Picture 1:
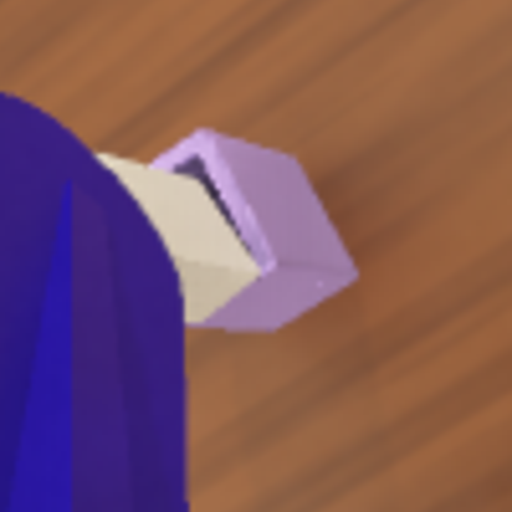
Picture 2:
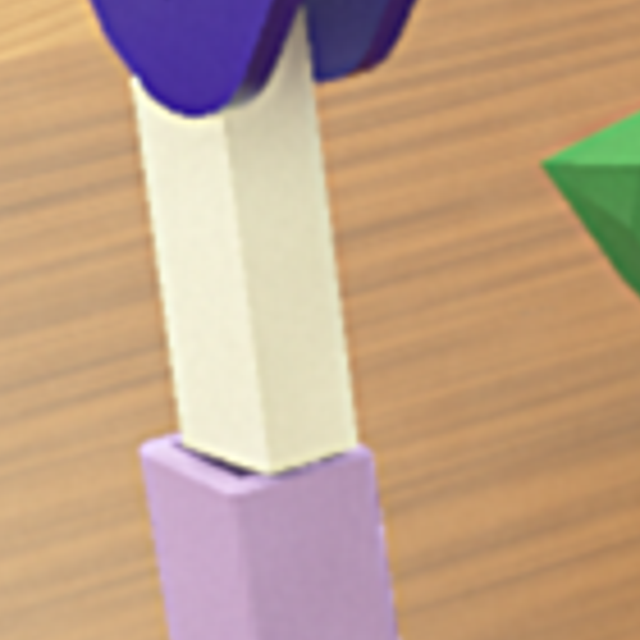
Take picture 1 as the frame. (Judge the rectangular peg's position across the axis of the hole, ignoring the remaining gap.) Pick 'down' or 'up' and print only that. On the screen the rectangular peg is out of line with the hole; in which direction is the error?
down
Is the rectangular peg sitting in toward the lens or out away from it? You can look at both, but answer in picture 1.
in
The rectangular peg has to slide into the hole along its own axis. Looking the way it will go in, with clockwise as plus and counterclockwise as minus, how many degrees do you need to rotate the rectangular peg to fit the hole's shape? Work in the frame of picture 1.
+7°
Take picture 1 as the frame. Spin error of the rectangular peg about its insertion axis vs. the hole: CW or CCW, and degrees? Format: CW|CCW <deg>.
CCW 7
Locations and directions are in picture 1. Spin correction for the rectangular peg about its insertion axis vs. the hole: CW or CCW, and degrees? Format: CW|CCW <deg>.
CW 7
